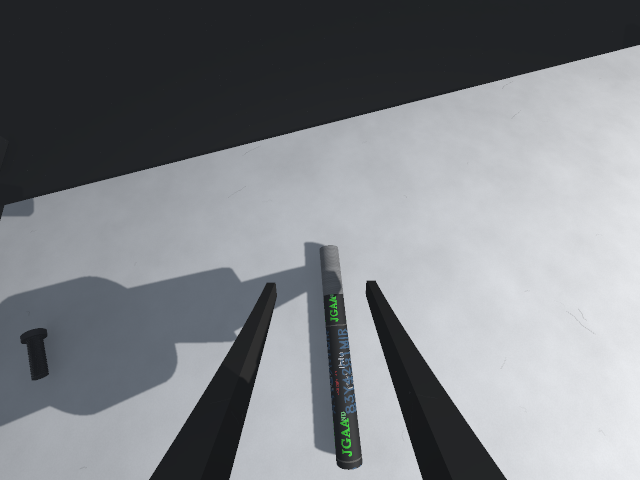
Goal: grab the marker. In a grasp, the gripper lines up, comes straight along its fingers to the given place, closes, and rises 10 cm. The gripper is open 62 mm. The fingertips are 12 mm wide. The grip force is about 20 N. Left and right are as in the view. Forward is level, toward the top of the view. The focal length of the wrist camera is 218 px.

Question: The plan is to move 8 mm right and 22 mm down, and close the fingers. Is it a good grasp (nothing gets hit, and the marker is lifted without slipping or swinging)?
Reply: Yes

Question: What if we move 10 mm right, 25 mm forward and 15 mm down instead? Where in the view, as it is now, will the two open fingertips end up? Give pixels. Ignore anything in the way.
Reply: (295, 260) and (372, 259)

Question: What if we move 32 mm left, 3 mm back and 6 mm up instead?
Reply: (226, 292) and (319, 290)

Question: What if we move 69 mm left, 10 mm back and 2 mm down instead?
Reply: (174, 304) and (265, 302)

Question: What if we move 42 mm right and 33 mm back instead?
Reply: (339, 341) and (437, 339)

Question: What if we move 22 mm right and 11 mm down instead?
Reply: (309, 291) and (393, 289)

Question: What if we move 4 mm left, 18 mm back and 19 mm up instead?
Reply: (261, 313) and (368, 310)

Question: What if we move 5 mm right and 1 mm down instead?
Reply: (284, 289) and (373, 287)
